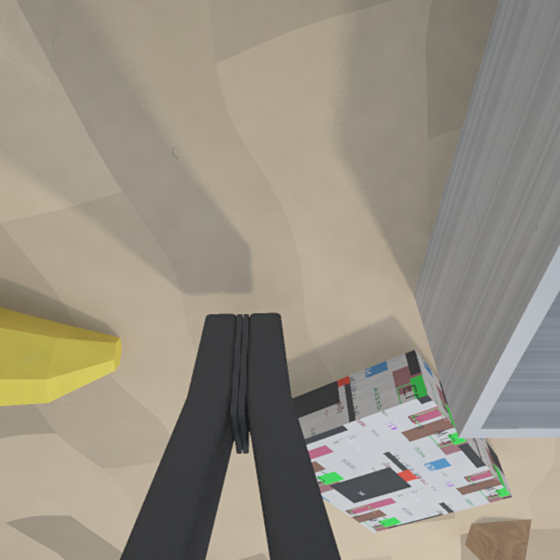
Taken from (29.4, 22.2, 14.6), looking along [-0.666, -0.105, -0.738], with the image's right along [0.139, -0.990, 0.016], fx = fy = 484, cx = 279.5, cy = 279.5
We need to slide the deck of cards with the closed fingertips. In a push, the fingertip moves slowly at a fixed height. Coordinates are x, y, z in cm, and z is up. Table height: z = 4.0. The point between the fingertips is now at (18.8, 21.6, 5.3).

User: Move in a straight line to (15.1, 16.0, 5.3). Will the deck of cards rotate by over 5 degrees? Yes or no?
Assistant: Yes

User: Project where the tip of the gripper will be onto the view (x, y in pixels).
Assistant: (392, 416)

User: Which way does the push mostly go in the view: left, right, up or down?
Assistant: right

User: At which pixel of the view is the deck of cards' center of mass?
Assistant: (391, 455)

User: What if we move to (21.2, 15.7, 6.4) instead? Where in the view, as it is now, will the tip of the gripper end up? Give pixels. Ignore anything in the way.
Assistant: (484, 324)
